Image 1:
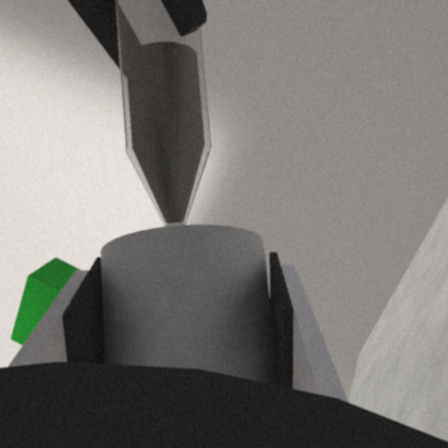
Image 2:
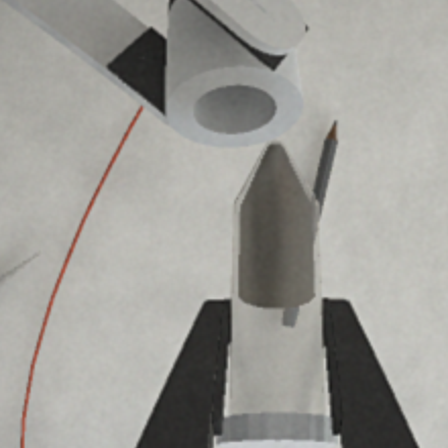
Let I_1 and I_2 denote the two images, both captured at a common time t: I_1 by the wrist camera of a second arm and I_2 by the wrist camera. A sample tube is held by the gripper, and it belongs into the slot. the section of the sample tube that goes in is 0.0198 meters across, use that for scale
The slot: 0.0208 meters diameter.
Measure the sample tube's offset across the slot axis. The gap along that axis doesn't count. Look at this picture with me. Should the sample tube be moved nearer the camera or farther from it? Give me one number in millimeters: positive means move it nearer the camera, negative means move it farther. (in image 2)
+4 mm

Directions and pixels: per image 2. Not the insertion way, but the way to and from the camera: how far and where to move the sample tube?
4 mm closer to the camera

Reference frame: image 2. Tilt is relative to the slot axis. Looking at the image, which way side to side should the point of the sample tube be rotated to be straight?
Left

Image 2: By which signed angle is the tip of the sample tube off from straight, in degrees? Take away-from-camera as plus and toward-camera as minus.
+4°

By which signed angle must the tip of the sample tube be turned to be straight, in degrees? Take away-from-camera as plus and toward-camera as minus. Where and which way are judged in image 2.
-4°

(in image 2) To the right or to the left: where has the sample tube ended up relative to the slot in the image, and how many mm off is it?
To the right, 9 mm

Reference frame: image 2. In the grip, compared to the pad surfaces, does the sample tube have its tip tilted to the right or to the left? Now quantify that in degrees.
0°

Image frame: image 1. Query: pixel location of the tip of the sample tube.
x=175, y=224

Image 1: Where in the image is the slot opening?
x=182, y=249

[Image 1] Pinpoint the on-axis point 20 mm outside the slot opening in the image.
x=176, y=160

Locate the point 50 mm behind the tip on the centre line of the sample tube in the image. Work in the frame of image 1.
x=158, y=19

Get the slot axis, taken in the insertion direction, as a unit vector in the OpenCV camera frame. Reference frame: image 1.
[0.08, 0.97, -0.24]

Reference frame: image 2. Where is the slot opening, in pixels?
x=234, y=110

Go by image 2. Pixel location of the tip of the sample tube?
x=275, y=145

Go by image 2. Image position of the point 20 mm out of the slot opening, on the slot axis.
x=239, y=179

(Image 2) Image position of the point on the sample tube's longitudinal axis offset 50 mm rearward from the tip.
x=276, y=339

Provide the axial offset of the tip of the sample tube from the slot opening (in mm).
9 mm

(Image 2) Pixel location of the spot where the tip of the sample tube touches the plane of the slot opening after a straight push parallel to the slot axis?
x=272, y=117

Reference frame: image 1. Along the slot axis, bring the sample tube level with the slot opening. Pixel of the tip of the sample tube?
x=177, y=262
